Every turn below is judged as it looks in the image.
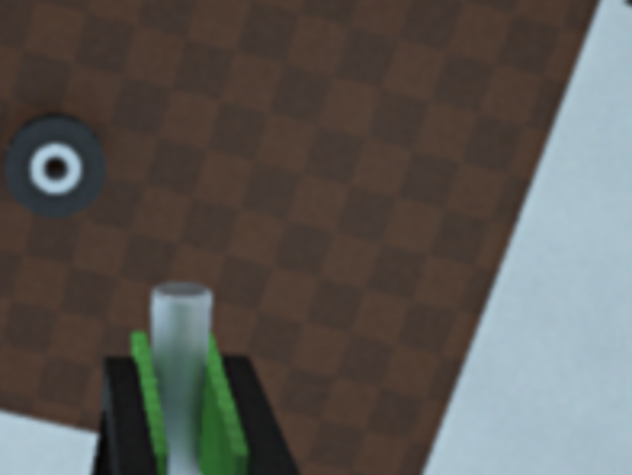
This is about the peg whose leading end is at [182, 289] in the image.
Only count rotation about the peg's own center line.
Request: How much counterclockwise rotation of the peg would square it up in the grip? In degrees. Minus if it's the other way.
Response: 3
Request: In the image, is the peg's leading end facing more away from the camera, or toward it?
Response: Toward
